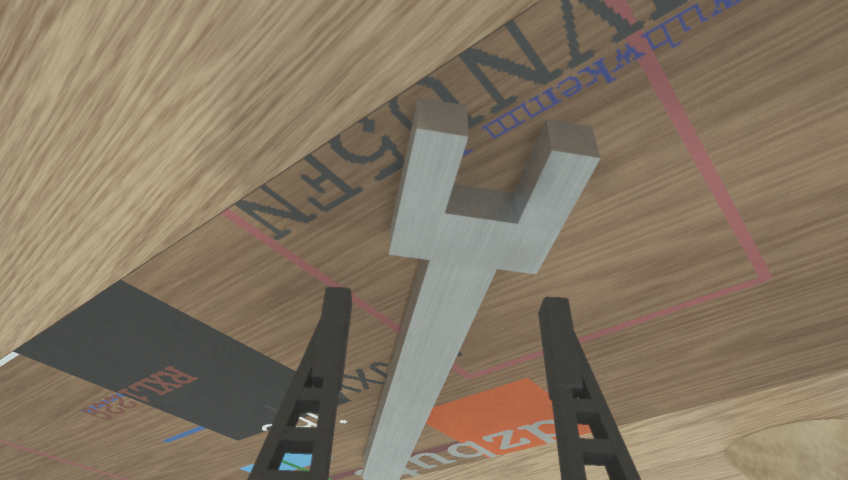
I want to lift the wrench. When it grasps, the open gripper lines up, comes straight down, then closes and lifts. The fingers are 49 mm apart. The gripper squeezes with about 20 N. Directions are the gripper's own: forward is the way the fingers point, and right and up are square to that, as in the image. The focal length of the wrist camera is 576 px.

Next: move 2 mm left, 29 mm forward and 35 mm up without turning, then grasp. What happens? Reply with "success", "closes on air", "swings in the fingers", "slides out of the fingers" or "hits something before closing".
hits something before closing

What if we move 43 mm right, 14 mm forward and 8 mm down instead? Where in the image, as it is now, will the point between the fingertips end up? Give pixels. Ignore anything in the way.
[592, 282]

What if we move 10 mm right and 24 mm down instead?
[474, 348]

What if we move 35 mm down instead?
[437, 365]

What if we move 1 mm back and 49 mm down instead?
[434, 389]

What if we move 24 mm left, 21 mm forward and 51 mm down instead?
[365, 331]

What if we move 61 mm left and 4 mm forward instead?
[213, 276]

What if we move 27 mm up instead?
[455, 232]
